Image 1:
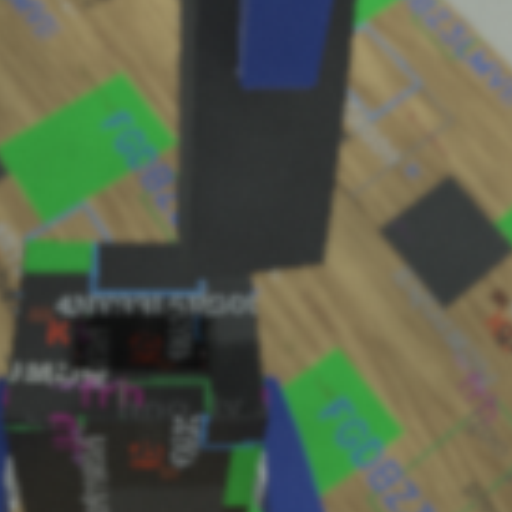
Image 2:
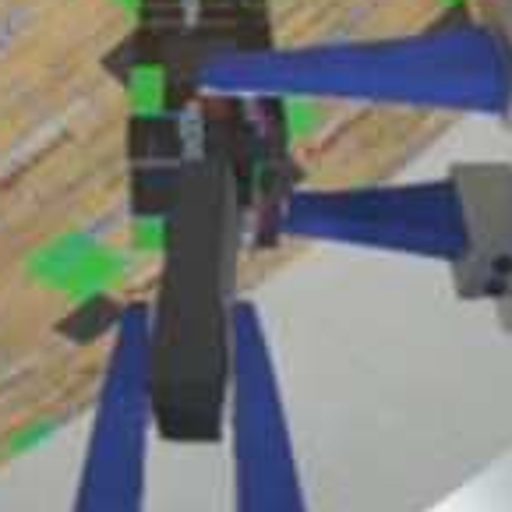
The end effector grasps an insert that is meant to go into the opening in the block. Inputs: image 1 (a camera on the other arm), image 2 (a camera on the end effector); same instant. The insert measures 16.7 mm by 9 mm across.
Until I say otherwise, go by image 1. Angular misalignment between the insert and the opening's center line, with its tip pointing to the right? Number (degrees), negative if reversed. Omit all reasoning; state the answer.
1.1
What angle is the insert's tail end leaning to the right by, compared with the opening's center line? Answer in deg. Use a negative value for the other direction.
-1.1
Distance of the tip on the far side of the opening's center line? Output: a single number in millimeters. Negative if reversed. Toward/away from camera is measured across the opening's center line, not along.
3.6
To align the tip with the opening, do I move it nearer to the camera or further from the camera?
nearer
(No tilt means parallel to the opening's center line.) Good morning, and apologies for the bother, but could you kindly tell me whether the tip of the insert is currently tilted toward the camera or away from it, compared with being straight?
Toward
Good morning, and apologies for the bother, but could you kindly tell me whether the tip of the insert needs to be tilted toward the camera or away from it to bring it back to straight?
Away
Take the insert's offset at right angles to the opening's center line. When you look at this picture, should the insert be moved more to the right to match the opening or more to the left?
left
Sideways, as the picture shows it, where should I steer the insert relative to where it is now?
Further left
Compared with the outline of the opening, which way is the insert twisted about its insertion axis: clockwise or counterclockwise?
It's twisted counterclockwise.
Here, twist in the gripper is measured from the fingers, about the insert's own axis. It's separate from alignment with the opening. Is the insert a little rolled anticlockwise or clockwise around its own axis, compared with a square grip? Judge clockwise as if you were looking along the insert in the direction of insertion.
anticlockwise
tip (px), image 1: (248, 249)
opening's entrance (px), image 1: (141, 336)
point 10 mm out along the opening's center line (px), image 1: (141, 287)
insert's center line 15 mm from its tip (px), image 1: (256, 148)
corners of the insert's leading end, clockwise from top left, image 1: (175, 233), (303, 219), (324, 265), (188, 281)
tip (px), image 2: (211, 194)
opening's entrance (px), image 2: (219, 194)
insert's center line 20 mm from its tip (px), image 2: (201, 276)
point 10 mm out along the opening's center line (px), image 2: (221, 228)
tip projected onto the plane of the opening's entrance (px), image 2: (209, 145)
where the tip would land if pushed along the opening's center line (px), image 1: (239, 322)
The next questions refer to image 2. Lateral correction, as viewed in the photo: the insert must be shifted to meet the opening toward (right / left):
Right
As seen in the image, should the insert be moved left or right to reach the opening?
Right
